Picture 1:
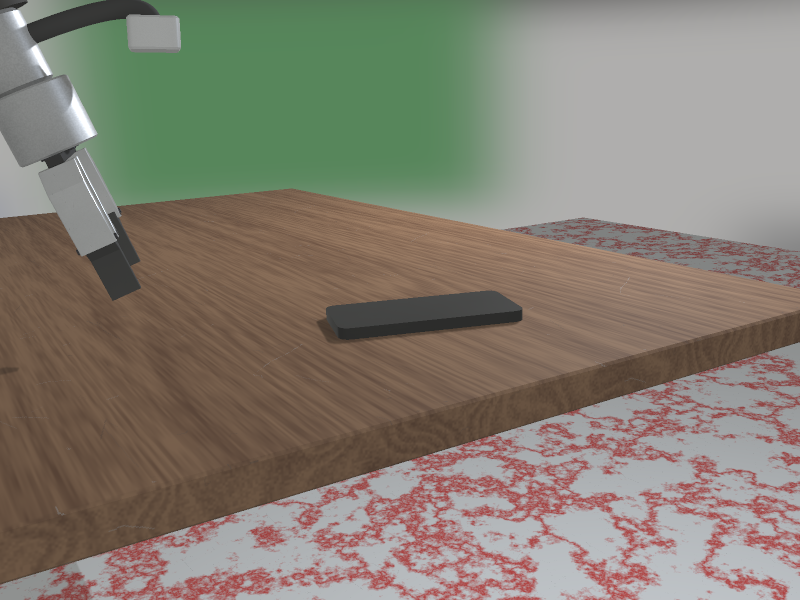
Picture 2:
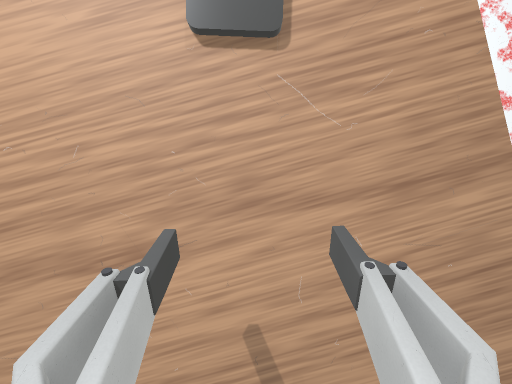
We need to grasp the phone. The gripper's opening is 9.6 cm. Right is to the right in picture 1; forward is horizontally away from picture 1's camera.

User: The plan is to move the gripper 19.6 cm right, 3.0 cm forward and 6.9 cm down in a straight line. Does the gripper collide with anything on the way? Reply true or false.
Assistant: true
